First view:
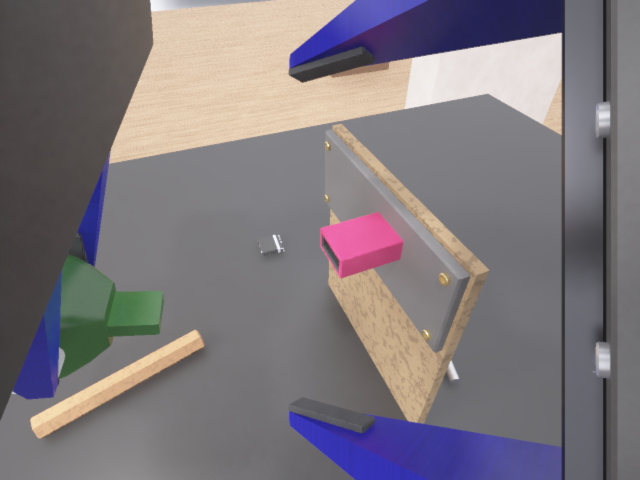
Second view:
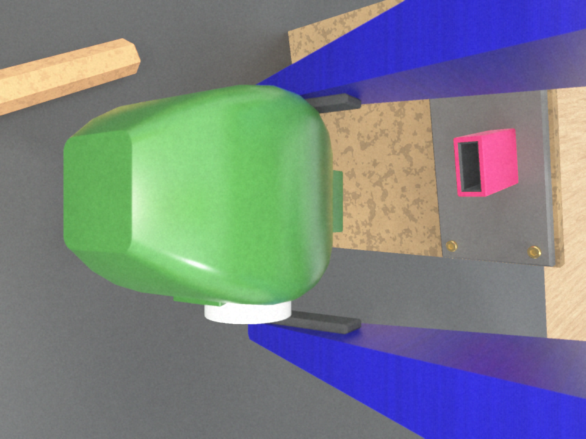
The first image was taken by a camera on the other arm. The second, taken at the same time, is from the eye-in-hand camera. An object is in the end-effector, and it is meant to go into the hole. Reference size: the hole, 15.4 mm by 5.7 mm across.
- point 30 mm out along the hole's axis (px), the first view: (255, 275)
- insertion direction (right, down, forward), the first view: [0.92, -0.26, 0.29]
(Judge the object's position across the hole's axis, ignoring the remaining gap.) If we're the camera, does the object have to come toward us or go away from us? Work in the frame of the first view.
toward us
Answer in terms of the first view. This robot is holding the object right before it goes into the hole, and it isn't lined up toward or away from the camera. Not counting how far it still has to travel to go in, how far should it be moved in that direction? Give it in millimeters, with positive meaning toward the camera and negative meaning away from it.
+4 mm
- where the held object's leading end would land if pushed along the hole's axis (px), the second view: (455, 166)
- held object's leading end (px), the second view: (334, 201)
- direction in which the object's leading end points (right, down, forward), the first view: [0.96, 0.02, 0.27]
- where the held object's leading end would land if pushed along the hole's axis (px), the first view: (329, 260)
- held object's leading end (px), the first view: (161, 312)
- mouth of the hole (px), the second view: (469, 167)
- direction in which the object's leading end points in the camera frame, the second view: [0.56, 0.00, 0.83]
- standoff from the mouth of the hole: 65 mm
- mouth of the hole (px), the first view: (330, 253)
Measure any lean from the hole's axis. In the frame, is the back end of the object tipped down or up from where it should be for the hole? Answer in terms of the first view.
up
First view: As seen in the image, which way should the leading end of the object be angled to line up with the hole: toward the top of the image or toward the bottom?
top
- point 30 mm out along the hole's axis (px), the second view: (422, 181)
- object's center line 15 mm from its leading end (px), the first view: (114, 313)
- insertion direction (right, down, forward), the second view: [0.70, -0.20, 0.69]
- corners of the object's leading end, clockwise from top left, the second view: (325, 173), (343, 172), (343, 230), (325, 230)
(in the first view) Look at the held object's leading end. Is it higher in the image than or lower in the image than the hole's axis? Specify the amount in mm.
3 mm lower
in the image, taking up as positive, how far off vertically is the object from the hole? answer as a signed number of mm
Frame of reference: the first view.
-3 mm
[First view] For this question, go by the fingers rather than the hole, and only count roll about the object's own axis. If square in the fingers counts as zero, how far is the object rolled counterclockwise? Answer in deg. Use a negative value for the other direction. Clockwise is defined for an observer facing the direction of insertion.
0
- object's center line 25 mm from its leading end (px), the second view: (276, 199)
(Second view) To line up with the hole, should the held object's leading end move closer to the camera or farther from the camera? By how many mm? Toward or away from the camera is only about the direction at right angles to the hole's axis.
5 mm closer
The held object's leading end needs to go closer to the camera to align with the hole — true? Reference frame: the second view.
yes
